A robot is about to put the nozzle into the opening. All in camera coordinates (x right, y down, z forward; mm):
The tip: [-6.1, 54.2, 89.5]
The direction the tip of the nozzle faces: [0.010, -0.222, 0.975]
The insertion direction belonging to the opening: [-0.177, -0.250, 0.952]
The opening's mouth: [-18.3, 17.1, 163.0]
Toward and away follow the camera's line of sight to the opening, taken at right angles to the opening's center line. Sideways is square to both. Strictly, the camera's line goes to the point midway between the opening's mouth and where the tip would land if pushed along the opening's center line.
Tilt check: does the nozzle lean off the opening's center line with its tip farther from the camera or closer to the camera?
farther
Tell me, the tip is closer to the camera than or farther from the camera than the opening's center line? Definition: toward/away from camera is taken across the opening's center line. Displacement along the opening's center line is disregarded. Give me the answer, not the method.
farther
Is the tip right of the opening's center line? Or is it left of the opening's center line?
left
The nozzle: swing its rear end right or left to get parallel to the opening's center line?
right
